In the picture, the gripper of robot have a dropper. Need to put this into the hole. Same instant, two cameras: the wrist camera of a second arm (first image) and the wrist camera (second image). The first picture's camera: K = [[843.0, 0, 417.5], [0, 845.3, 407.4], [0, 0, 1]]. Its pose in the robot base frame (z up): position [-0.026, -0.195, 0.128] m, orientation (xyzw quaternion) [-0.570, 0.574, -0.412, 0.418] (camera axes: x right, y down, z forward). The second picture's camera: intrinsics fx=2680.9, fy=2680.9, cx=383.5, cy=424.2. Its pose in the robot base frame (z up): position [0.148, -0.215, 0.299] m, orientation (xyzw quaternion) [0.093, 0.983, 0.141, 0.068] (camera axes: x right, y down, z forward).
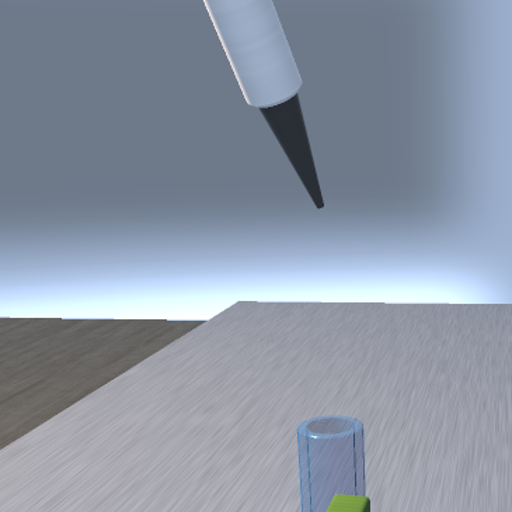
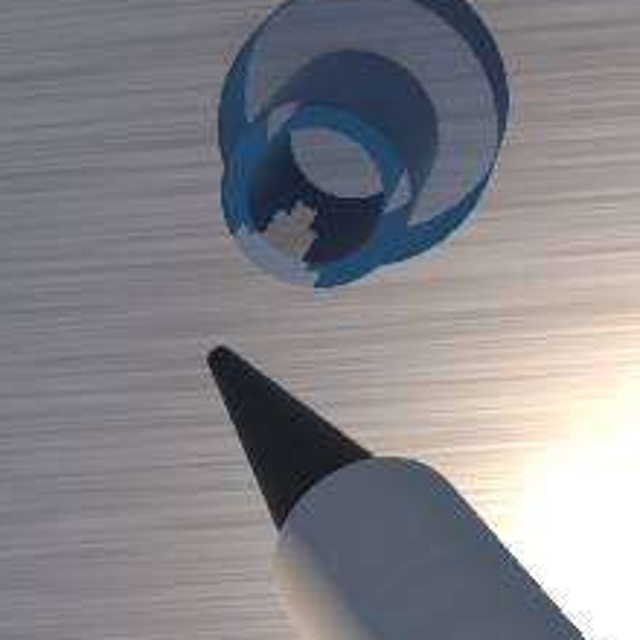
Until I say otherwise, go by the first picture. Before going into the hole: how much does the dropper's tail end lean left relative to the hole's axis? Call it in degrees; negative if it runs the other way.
18

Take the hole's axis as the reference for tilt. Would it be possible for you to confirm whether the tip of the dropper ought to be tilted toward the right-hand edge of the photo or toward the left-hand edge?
It ought to be tilted toward the left-hand edge.

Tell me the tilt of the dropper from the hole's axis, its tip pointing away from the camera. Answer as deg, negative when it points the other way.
24

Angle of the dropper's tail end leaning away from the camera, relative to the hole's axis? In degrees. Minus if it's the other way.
-24

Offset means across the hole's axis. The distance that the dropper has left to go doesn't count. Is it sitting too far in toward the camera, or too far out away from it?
Too far in toward the camera

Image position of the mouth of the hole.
(330, 425)

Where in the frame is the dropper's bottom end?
(320, 206)

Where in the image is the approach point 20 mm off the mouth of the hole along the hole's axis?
(327, 354)

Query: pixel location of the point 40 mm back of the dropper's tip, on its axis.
(257, 49)

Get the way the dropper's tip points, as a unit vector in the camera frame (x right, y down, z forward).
[0.27, 0.69, 0.67]

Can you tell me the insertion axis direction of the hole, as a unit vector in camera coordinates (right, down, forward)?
[0.01, 0.95, 0.31]

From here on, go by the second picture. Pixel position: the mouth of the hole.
(314, 195)

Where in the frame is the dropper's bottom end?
(219, 358)

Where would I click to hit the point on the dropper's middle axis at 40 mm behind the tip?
(427, 622)

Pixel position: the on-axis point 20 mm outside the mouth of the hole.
(284, 243)

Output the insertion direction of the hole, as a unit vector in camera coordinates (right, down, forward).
[0.11, -0.29, 0.95]

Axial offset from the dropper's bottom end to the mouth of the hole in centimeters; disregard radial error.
5.84 cm

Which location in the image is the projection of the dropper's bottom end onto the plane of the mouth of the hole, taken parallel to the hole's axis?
(322, 193)

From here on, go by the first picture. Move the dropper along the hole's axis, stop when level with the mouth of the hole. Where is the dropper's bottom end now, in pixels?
(330, 426)
